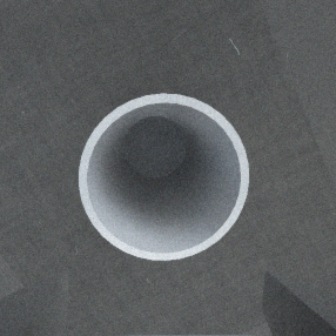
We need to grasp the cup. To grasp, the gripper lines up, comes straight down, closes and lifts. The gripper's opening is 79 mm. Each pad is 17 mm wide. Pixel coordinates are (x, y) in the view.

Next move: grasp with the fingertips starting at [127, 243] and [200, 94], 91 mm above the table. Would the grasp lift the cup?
Yes.
